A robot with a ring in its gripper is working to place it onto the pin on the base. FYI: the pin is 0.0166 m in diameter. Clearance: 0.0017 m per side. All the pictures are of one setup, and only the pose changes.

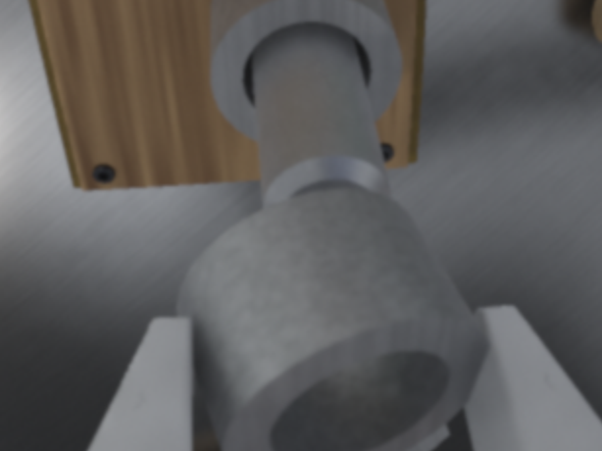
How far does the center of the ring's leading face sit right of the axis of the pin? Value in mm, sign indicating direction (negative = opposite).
-4.5
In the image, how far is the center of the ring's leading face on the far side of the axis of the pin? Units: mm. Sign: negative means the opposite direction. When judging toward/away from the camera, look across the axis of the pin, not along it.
-1.2
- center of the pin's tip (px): (329, 215)

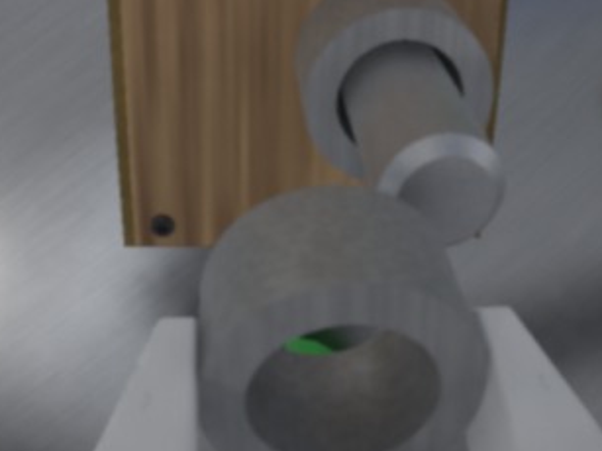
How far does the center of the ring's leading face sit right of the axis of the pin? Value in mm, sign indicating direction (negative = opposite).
-16.7
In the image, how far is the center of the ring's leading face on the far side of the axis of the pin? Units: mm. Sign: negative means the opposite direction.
3.3
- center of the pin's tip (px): (445, 201)

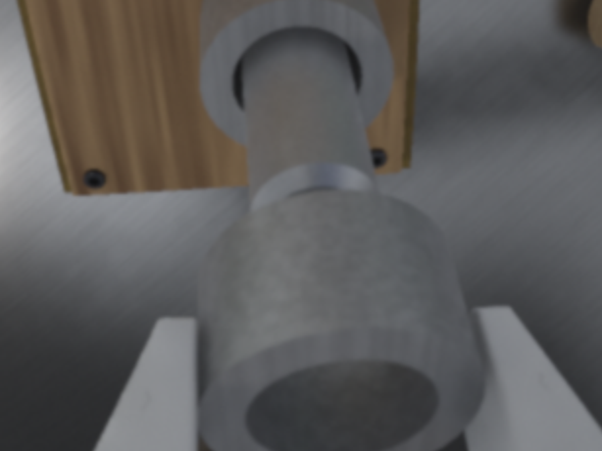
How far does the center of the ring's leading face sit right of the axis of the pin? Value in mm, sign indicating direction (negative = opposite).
0.0
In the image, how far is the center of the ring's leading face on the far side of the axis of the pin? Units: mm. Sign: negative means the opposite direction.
0.0
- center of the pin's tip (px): (317, 223)

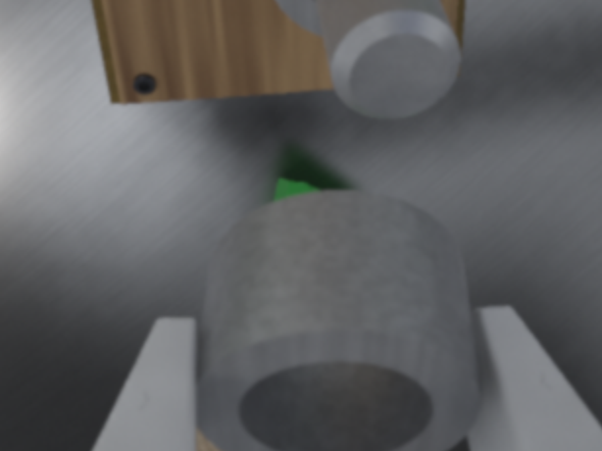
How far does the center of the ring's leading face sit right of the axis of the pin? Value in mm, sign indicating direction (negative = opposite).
-12.5
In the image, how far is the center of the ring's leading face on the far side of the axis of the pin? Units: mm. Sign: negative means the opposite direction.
12.7
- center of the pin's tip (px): (399, 76)

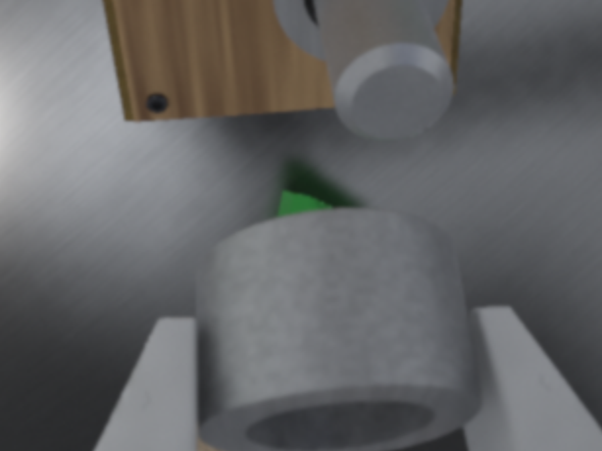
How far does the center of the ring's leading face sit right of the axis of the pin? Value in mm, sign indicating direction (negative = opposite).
-12.8
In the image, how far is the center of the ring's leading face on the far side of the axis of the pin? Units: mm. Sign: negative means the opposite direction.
1.5
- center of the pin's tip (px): (397, 103)

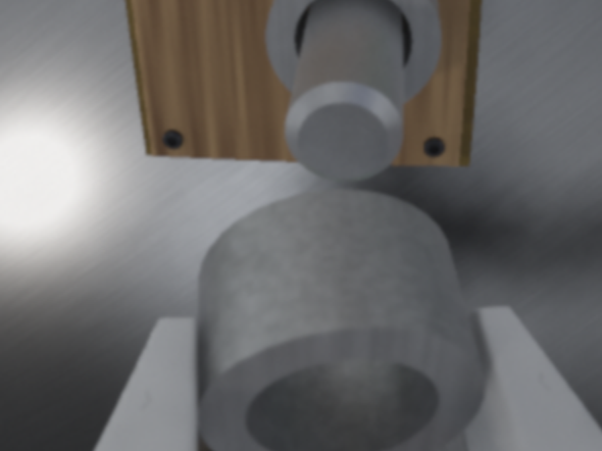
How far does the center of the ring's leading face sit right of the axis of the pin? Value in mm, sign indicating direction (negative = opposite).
-0.1
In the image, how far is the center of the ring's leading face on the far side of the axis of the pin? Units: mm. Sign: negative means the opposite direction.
3.3
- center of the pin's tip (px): (342, 141)
